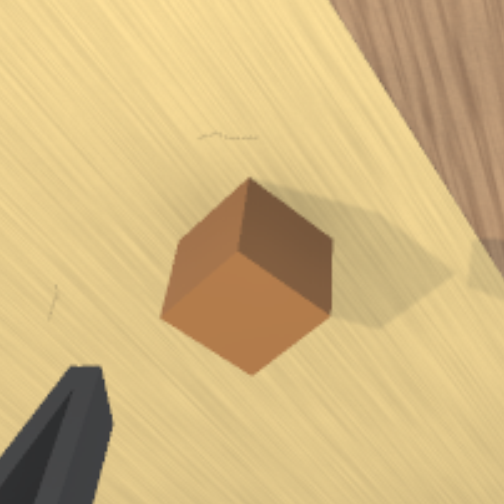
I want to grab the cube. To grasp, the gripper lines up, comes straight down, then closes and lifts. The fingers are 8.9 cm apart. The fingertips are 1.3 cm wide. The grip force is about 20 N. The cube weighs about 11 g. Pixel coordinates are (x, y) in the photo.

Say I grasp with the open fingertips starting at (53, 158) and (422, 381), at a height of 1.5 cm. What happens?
It's held firmly, and lifts cleanly.
